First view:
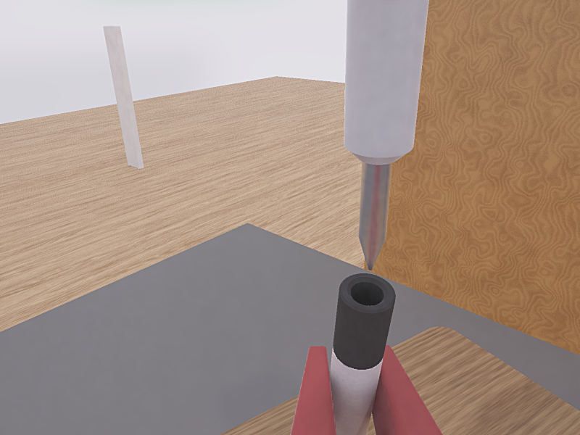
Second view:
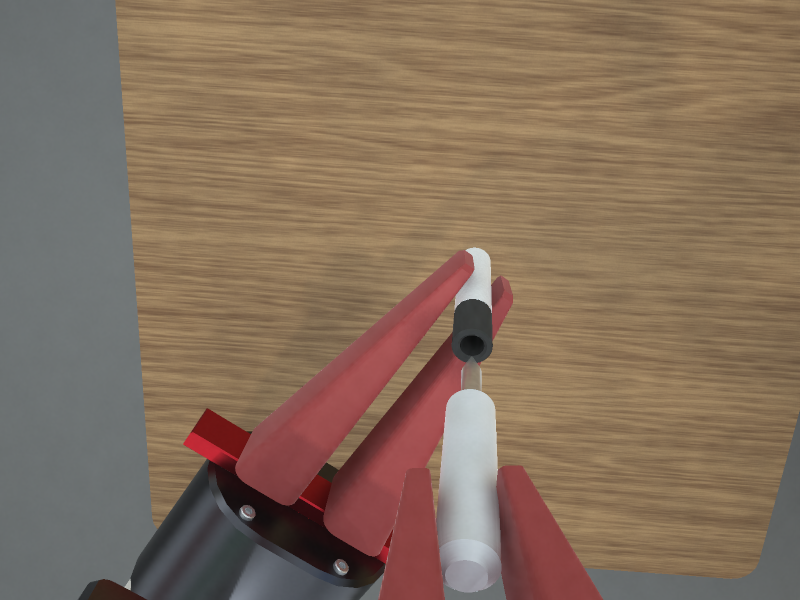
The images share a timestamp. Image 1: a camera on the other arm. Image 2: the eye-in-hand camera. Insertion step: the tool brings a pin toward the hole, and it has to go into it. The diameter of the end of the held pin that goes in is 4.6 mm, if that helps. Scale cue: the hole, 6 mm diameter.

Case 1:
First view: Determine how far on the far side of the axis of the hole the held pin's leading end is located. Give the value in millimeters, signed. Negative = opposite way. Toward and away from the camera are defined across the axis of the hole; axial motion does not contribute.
0

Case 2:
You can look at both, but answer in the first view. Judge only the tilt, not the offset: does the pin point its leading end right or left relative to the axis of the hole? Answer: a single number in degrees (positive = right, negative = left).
+4

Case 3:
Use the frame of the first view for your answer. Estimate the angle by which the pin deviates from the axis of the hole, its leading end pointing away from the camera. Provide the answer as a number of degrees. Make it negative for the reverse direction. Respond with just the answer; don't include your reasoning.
-4

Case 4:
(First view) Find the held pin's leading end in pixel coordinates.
(370, 269)

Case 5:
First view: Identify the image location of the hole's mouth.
(367, 290)

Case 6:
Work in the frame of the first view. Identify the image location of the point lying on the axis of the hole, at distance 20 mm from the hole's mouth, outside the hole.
(382, 197)

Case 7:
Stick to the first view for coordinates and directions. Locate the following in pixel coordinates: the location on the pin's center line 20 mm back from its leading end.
(376, 164)

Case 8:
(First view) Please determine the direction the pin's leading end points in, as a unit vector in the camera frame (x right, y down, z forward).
[0.04, 0.86, 0.52]

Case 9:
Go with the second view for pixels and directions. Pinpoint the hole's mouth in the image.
(472, 347)

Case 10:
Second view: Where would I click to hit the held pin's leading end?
(471, 357)

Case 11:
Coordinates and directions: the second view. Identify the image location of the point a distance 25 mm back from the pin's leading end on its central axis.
(470, 414)

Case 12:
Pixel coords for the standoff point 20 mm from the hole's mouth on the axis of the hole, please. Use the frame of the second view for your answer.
(470, 395)

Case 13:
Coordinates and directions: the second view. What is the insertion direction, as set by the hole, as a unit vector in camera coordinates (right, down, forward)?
[0.11, -0.47, 0.88]

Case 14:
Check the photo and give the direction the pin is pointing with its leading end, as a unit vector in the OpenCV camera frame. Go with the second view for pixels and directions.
[0.11, -0.39, 0.92]

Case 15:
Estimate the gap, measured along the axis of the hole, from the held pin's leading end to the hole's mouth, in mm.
5

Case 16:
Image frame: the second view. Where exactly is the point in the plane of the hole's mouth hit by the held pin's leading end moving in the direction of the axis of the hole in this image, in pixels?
(472, 346)

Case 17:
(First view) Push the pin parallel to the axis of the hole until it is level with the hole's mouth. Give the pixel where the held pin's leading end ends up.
(366, 290)

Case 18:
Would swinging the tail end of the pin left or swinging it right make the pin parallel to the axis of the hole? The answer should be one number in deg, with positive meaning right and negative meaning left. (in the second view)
0

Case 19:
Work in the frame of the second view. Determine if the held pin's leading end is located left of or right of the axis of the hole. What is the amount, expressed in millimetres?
0 mm
